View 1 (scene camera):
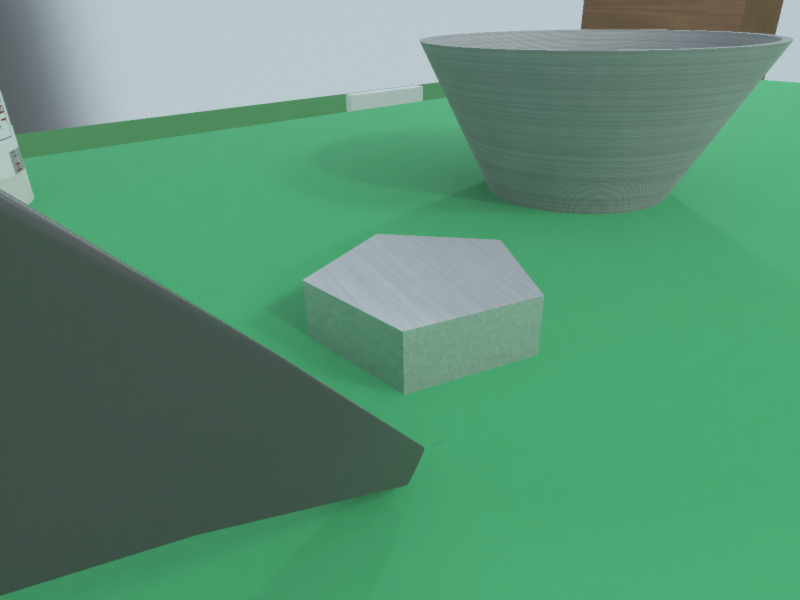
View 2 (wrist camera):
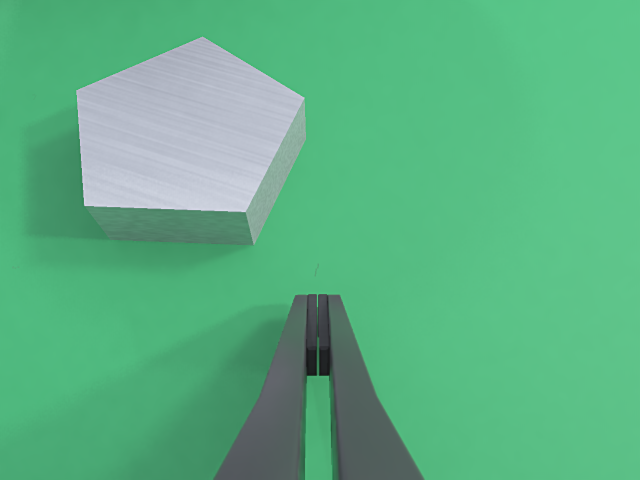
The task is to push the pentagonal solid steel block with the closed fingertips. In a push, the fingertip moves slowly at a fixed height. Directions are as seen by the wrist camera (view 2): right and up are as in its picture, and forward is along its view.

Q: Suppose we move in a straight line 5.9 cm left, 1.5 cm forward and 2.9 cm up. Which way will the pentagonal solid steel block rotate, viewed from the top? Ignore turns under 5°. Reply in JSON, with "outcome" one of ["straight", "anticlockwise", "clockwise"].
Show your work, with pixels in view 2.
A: The push goes from (317, 306) to (100, 193).
In view 2, it goes mostly left.
The center of mass is at (191, 143). Projected to the push's height, it's at (194, 152).
The push's line passes below the center of mass.
Pushing left, below the center of mass, turns it clockwise.
Answer: {"outcome": "clockwise"}

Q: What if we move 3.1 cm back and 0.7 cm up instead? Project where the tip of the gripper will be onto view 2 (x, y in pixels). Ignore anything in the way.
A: (316, 291)
